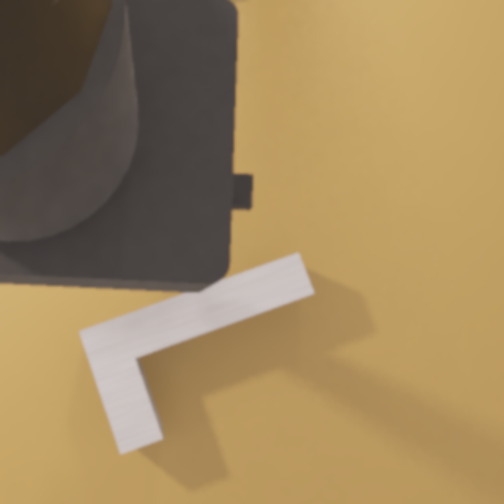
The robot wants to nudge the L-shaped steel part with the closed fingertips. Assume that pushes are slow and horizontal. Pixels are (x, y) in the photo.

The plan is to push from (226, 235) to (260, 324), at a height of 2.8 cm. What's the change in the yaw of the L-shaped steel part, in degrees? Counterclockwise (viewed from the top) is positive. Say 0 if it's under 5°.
-25
